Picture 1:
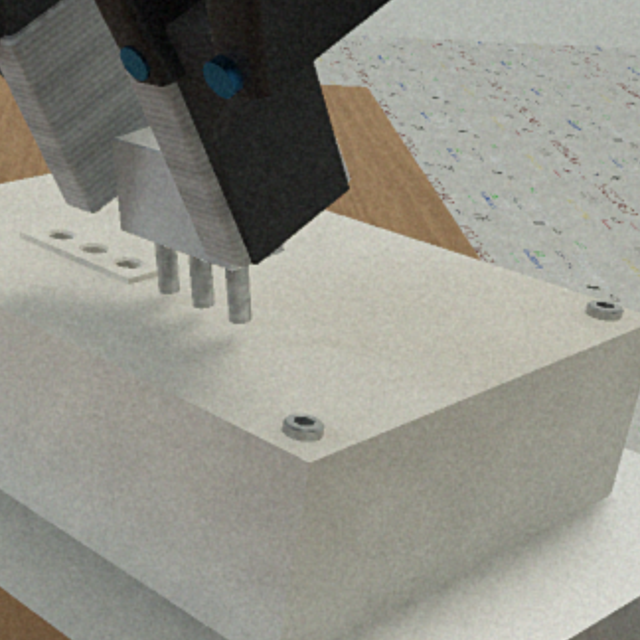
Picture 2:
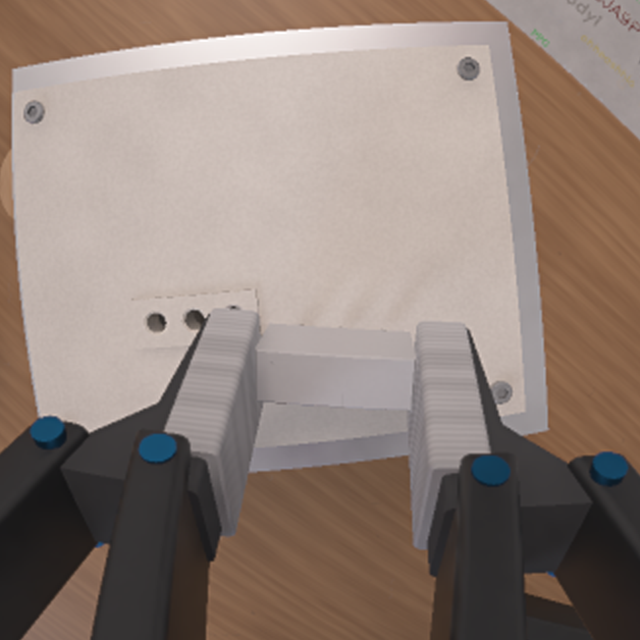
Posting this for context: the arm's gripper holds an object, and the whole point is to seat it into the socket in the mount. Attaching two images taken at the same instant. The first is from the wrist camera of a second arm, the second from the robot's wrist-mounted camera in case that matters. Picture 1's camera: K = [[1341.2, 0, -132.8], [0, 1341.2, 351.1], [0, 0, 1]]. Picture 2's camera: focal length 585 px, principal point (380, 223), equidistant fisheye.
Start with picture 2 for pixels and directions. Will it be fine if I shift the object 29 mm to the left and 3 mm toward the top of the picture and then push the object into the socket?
Not yet. Swing the object's rear end 5° to the right and 9° toward the top of the picture, pivoting on its leading end. Turn it 9° anticlockwise, as seen from its rear end. Then make that move, and push it straight in.
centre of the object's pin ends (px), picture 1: (203, 304)
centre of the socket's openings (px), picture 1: (94, 248)
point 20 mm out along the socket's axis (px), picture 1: (104, 129)
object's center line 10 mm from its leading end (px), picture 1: (198, 240)
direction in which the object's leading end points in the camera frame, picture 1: [0.17, 0.90, 0.40]
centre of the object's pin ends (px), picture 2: (341, 334)
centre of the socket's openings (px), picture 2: (194, 320)
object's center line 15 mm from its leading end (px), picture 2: (337, 361)
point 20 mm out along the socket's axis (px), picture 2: (170, 335)
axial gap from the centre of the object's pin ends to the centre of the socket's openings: 1 mm
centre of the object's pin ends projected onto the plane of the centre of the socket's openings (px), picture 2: (340, 333)
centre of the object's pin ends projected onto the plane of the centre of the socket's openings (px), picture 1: (202, 311)
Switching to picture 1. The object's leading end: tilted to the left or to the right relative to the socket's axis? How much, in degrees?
10° right
